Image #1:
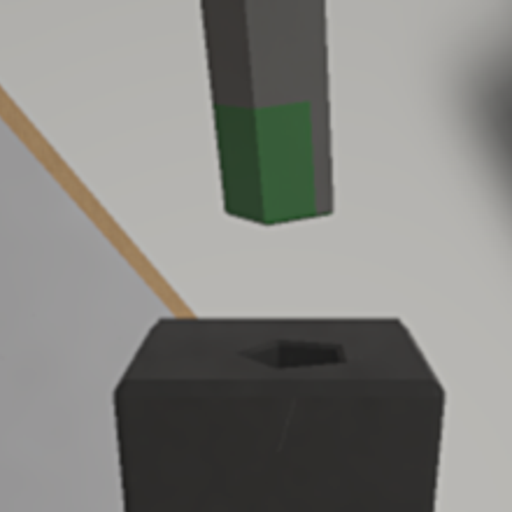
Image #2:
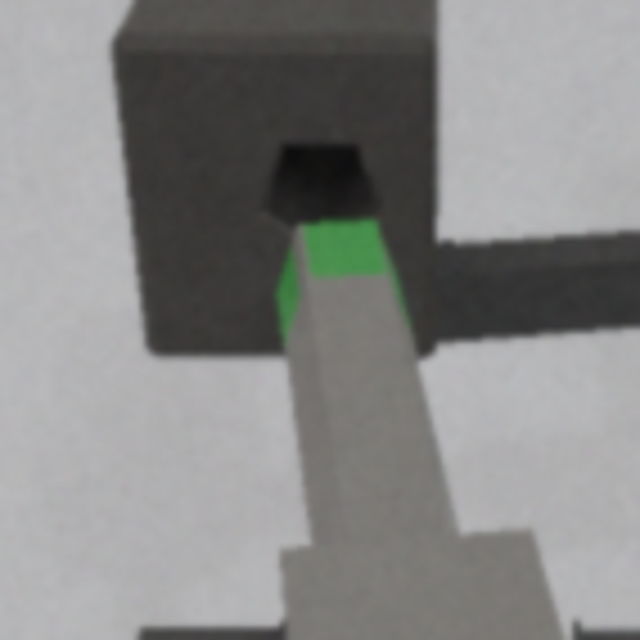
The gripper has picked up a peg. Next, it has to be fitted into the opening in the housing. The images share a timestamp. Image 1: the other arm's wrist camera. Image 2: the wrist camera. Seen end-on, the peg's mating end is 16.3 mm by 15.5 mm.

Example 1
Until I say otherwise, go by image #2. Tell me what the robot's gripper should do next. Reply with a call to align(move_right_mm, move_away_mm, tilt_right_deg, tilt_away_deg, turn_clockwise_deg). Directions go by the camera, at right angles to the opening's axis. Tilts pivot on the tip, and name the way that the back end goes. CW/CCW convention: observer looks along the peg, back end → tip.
align(-3.4, -1.3, -8, -4, 0)
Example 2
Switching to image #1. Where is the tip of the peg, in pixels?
(284, 211)
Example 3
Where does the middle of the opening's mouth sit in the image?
(295, 353)
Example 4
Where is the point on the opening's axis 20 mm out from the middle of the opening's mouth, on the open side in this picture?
(296, 217)
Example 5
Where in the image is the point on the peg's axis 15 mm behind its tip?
(275, 92)
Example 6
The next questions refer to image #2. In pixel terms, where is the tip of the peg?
(337, 269)
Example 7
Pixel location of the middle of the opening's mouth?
(322, 195)
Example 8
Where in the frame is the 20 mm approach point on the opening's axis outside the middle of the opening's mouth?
(313, 252)
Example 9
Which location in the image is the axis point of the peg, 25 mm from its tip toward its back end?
(357, 370)
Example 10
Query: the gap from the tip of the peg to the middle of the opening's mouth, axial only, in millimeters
21.2
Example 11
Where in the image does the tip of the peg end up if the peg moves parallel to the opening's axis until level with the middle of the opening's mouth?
(344, 207)
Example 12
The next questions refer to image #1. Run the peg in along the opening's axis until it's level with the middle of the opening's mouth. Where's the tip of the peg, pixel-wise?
(283, 358)
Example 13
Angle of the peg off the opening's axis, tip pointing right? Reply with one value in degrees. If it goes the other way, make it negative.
5
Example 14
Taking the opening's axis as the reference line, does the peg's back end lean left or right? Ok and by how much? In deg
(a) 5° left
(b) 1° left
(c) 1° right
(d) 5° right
a
